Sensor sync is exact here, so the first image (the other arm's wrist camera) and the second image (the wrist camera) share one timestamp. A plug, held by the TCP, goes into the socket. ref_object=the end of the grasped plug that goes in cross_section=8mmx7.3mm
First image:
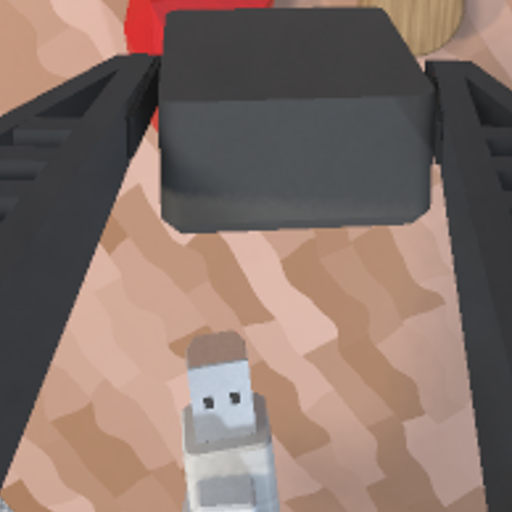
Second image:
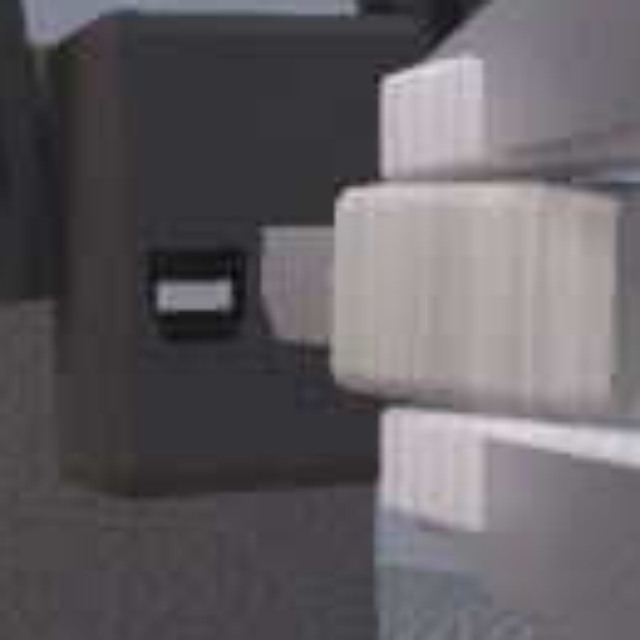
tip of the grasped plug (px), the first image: (215, 347)
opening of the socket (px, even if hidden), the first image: (227, 160)
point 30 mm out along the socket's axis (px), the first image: (228, 370)
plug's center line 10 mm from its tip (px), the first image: (223, 410)
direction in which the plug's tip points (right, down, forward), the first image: [-0.07, -0.95, -0.31]
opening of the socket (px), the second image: (198, 295)
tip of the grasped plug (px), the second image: (313, 283)
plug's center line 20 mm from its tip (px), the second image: (497, 293)
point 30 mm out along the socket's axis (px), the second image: (362, 282)
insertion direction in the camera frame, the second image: [-0.29, 0.03, 0.96]
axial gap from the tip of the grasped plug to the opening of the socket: 26.5 mm
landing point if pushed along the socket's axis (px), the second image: (177, 294)
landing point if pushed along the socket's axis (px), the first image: (213, 161)

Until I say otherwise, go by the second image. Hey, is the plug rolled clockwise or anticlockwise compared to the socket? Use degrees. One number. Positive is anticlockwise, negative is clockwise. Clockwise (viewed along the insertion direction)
-2

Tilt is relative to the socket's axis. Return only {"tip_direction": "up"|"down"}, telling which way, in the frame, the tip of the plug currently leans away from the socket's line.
{"tip_direction": "up"}

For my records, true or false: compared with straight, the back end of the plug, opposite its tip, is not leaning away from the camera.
False

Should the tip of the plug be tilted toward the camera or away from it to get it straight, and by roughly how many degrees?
Away from the camera, 5°

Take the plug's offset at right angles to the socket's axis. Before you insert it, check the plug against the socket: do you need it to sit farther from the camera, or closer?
Farther

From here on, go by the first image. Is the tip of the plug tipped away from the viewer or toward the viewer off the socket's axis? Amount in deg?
4° toward
